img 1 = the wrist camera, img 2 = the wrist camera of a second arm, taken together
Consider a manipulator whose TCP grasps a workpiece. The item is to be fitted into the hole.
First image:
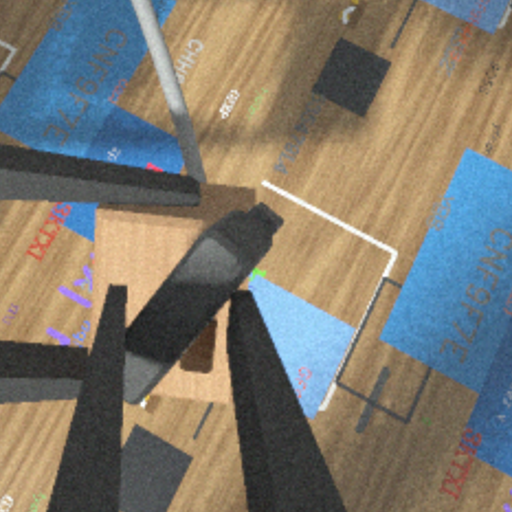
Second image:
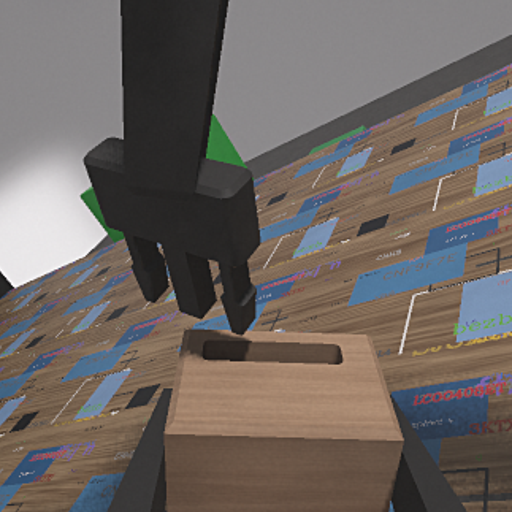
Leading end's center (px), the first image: (234, 259)
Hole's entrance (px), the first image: (200, 310)
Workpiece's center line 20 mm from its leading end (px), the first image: (202, 289)
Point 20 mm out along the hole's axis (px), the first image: (193, 365)
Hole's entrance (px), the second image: (272, 351)
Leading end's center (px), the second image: (198, 307)
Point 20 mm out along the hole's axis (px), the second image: (278, 268)
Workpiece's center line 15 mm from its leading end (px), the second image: (186, 255)
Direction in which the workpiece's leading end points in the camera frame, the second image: [0.10, 0.73, 0.67]
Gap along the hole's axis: 6.8 mm
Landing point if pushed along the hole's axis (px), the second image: (199, 334)
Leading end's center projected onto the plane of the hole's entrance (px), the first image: (235, 244)

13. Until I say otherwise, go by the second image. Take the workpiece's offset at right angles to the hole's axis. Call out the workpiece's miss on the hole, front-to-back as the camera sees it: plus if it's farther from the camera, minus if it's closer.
+5.9 mm

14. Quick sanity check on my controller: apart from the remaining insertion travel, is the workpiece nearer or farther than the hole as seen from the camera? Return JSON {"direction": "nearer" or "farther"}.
{"direction": "farther"}

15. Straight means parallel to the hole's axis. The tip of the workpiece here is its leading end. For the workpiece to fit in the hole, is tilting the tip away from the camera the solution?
No

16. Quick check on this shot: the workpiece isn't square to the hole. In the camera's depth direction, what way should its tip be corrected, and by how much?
Toward the camera, 15°

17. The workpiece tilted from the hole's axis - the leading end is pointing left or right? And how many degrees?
9° right

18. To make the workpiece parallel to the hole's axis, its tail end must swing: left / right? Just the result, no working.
Right

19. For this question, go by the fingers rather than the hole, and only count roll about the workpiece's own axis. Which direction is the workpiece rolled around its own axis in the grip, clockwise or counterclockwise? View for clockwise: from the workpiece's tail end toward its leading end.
Clockwise

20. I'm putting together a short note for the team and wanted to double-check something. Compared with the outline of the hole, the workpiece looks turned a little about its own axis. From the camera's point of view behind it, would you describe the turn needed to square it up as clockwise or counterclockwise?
Counterclockwise

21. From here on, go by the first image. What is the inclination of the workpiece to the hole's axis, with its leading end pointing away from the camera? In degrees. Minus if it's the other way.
9

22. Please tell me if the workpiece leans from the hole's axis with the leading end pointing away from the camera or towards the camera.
Away
